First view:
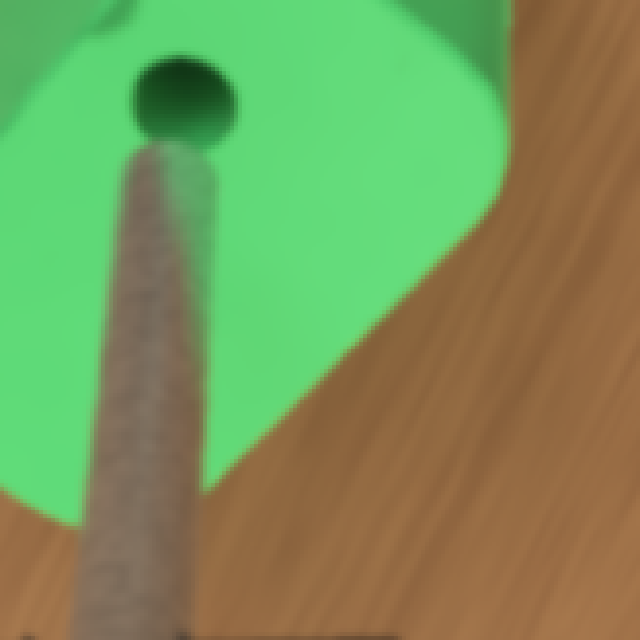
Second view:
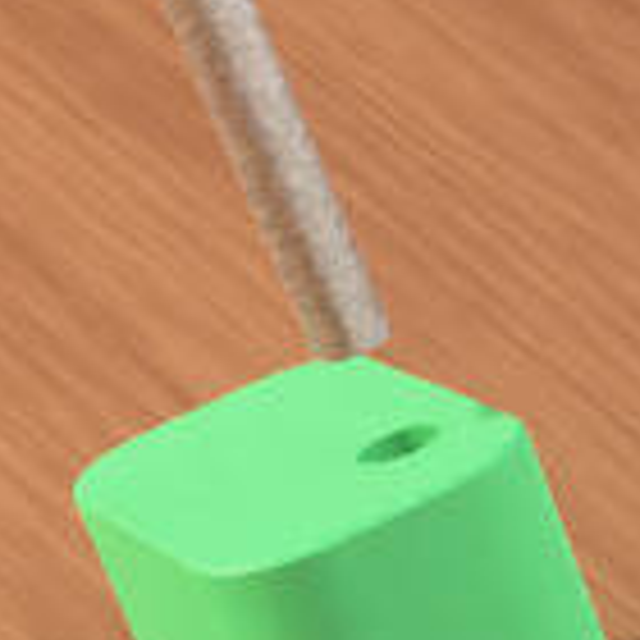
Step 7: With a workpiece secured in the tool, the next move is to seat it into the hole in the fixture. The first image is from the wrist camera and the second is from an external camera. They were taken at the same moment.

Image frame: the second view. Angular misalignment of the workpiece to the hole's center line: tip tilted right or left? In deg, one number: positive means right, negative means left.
2
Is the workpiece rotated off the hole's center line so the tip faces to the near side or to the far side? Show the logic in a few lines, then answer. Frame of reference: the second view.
If it were straight, the workpiece would be seen about 75° from end-on
It's seen about 72° from end-on
Its rear end leans 75 - 72 = 3° to the near side, so its tip points to the far side
Final answer: far side
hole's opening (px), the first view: (183, 105)
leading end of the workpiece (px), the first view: (168, 186)
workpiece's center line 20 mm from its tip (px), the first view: (155, 342)
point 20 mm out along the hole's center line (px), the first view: (156, 250)
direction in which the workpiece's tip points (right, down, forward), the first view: [0.00, -0.71, 0.71]
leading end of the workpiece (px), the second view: (354, 343)
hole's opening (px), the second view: (398, 444)
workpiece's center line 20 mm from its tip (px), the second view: (271, 148)
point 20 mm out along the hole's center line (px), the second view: (322, 248)
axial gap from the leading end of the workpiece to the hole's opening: 10.4 mm
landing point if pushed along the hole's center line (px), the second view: (393, 444)
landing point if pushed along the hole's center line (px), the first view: (182, 113)
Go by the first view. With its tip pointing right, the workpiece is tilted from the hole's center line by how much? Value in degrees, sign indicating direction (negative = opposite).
-3
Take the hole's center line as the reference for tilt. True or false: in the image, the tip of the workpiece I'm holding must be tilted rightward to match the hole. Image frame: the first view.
True
